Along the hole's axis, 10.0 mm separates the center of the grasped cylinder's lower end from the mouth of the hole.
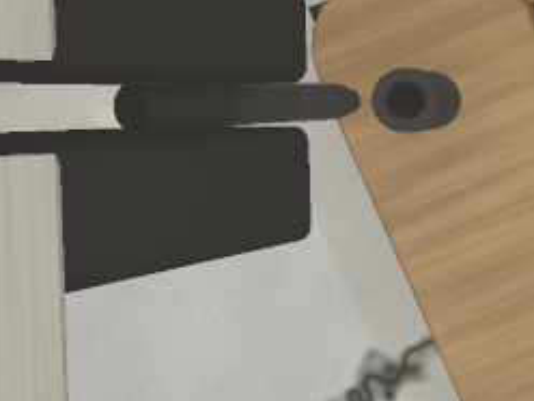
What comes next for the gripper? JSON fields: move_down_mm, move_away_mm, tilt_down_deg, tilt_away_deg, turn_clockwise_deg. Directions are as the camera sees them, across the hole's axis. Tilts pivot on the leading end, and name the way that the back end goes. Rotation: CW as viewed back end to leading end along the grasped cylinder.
{"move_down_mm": 0.0, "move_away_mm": -3.4, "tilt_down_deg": -1, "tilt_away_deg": -24, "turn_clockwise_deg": 0}

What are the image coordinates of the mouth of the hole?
(404, 100)

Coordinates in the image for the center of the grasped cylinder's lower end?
(351, 100)

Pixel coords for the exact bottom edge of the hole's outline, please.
(405, 119)

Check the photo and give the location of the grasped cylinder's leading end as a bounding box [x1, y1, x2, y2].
[342, 89, 360, 112]

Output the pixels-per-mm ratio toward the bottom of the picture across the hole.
7.5

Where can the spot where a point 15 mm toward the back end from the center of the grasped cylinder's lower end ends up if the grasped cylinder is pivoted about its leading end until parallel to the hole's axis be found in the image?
(297, 101)

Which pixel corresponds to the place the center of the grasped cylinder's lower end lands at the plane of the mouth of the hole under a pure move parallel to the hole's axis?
(379, 100)
